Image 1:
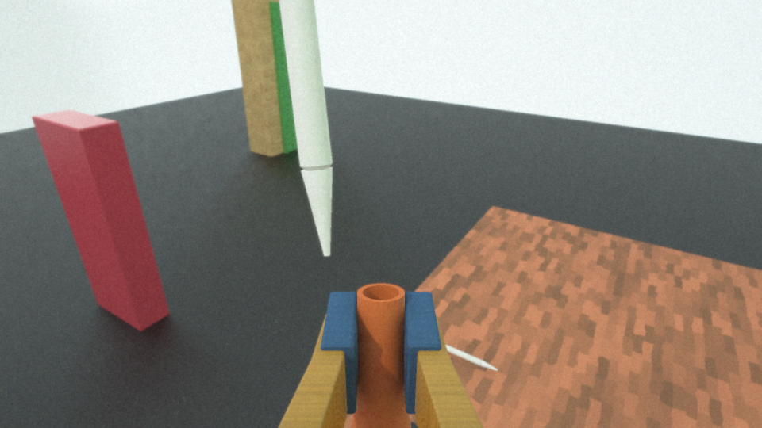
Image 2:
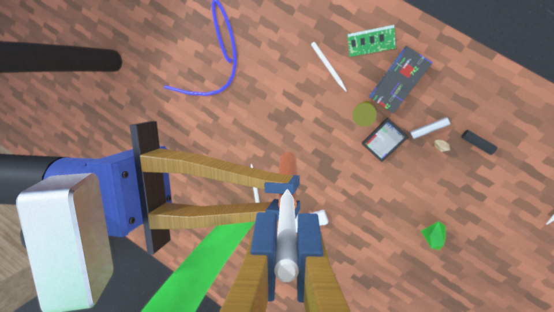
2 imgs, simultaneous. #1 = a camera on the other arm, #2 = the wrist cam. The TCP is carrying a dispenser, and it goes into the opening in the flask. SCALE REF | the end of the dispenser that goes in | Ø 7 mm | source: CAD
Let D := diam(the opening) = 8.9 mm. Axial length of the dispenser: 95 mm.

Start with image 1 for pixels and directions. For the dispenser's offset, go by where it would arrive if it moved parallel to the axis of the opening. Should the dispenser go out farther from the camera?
No
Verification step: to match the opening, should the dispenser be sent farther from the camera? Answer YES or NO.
NO
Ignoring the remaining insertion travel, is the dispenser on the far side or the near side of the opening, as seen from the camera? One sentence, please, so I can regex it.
It is on the far side.
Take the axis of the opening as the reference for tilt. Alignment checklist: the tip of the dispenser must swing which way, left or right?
left
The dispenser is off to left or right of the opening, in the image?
Left
